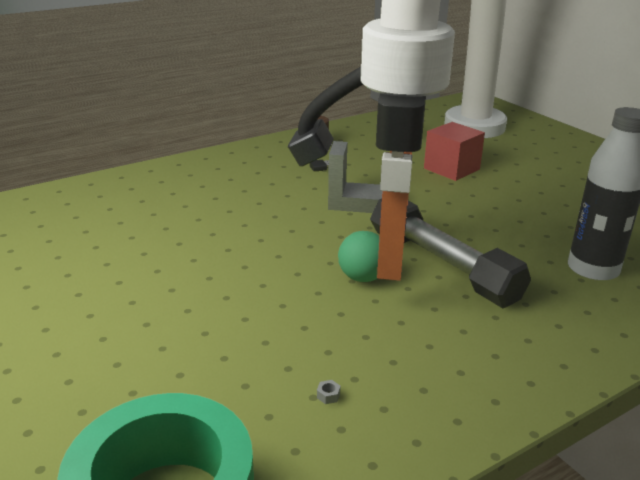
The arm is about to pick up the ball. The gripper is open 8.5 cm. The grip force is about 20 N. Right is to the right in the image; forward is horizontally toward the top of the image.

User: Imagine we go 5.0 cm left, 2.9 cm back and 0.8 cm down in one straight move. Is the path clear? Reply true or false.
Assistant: false
